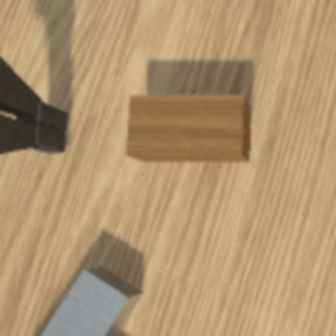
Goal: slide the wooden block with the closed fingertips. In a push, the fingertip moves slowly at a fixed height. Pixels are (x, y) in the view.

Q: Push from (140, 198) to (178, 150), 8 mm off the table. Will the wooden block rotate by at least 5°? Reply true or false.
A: true
